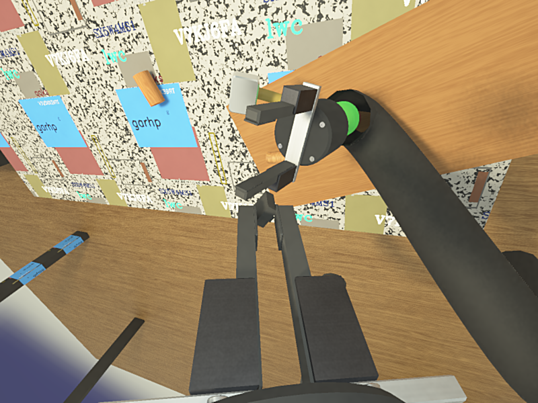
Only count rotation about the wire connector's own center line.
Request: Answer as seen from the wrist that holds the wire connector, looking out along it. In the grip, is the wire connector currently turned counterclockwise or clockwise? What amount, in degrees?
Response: Clockwise, 32 deg
